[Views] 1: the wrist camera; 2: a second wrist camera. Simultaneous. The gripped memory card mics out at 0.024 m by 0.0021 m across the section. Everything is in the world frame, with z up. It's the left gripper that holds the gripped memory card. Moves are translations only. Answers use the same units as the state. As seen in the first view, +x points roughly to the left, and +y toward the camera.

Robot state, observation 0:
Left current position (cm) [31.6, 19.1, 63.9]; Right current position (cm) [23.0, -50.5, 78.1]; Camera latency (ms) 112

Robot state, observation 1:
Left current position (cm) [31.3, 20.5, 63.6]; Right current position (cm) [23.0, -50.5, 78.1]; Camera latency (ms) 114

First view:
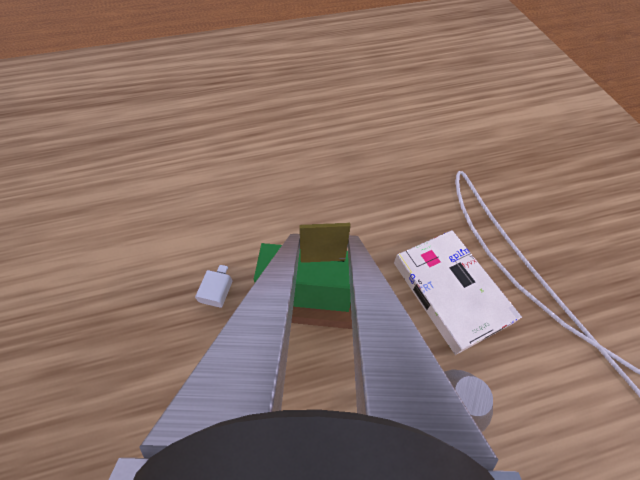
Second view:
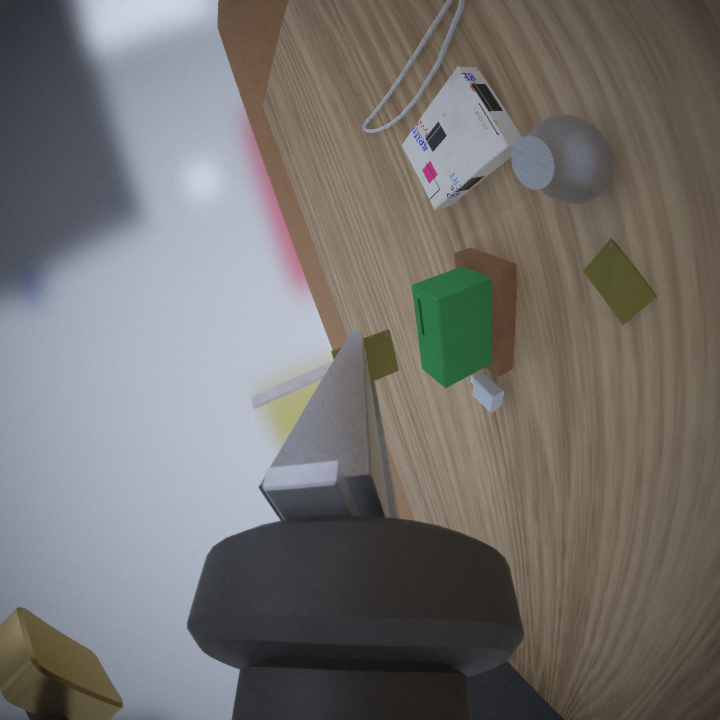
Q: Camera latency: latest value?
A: 114 ms
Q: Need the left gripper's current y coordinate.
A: 20.5
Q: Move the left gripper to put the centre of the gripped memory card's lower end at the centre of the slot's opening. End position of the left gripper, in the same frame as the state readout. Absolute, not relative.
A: [31.0, 18.7, 60.7]
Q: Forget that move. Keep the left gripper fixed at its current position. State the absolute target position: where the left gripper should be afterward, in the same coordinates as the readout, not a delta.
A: [31.3, 20.5, 63.6]
